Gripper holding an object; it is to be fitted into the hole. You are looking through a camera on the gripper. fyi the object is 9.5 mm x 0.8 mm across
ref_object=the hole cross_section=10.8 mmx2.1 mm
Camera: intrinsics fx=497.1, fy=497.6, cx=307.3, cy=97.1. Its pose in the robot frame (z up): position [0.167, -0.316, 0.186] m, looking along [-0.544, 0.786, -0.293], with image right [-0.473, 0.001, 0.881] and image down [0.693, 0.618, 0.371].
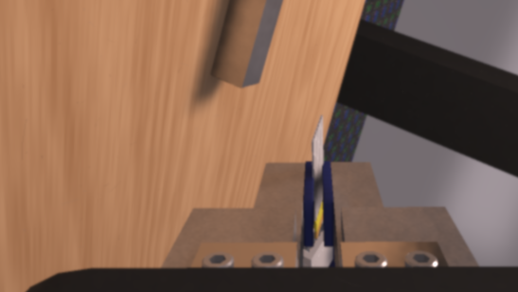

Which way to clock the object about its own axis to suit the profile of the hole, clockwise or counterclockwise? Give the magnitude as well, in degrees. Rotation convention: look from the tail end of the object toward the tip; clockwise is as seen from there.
clockwise, 16°
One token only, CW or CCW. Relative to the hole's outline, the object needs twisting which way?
CW
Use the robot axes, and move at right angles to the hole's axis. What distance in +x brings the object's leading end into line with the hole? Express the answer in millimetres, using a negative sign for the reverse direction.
1.3
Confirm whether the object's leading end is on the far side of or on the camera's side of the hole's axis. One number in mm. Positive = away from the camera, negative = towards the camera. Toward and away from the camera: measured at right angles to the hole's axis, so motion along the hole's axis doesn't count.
0.5
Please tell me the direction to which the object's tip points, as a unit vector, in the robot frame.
[0.11, 0.99, 0.09]
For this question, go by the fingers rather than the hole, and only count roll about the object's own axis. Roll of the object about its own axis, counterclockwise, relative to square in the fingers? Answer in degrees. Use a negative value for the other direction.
-15
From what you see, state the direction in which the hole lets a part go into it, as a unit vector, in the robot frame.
[0.11, 0.99, 0.08]
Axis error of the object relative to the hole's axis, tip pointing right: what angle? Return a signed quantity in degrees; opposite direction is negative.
1
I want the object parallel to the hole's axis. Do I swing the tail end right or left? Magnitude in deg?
right, 1°
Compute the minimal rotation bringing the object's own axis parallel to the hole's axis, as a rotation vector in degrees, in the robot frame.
[-1, 0, 0]
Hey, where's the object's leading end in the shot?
x=319, y=225
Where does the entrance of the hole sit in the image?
x=314, y=236
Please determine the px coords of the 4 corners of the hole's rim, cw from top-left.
x=319, y=222, x=325, y=225, x=308, y=251, x=302, y=248
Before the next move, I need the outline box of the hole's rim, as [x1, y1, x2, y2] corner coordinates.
[302, 222, 325, 251]
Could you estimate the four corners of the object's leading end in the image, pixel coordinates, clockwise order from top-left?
x=322, y=212, x=324, y=213, x=317, y=239, x=314, y=238
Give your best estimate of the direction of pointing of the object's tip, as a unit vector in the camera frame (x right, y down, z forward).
[0.03, 0.72, 0.69]
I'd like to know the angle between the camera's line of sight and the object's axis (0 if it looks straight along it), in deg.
32°
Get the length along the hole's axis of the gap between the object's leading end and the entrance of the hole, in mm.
5.6 mm
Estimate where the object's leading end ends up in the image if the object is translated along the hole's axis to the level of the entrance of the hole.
x=319, y=235
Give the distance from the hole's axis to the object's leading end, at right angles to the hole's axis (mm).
1.8 mm
